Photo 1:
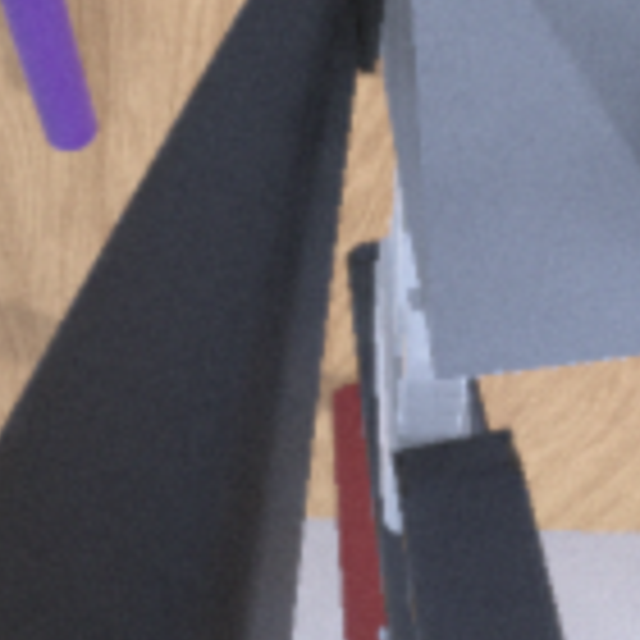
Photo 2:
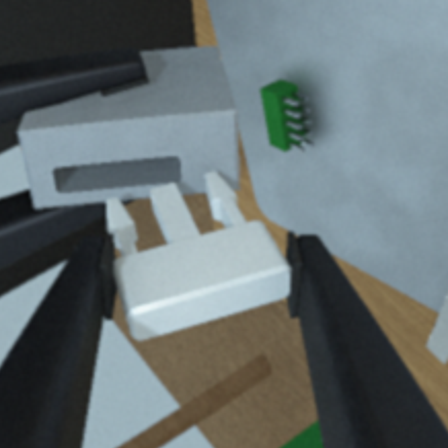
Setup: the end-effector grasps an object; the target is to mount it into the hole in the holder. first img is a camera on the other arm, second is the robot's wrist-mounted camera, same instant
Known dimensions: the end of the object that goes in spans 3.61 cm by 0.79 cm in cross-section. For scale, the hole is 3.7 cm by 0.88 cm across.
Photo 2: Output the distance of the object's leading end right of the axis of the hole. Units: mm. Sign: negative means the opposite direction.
13
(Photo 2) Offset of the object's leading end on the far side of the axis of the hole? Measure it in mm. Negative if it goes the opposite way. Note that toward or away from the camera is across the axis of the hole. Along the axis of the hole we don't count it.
4
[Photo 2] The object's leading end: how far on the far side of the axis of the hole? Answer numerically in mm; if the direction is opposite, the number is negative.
4
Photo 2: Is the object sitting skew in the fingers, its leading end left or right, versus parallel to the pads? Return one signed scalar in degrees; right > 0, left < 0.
-17
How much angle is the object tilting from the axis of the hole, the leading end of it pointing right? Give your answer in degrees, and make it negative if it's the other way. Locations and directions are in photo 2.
-13
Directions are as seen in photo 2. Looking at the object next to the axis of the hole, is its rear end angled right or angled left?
right
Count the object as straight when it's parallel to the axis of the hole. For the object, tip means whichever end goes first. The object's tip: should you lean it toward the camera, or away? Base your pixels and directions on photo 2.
away
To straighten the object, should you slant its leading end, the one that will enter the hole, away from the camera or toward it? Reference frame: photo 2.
away
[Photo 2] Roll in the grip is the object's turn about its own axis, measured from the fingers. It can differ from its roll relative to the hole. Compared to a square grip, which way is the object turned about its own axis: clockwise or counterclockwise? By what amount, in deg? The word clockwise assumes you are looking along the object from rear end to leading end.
6 degrees counterclockwise
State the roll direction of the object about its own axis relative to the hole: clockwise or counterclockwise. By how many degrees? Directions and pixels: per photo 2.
3 degrees counterclockwise
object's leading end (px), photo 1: (434, 208)
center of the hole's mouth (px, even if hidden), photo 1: (490, 226)
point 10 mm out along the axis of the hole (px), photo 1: (492, 294)
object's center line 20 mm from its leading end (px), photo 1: (425, 309)
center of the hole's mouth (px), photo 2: (117, 174)
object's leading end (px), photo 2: (163, 196)
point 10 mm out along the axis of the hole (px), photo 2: (115, 192)
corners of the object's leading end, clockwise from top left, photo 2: (105, 199), (216, 170), (218, 193), (110, 221)
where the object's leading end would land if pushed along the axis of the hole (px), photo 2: (163, 186)
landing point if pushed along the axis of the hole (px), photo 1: (432, 169)
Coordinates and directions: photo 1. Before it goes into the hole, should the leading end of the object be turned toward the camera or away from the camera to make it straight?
away
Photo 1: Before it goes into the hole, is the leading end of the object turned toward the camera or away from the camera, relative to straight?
toward
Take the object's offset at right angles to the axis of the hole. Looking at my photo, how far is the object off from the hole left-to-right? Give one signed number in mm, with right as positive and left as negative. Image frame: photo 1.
-7 mm
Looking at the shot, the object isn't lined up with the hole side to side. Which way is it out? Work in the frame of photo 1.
Left
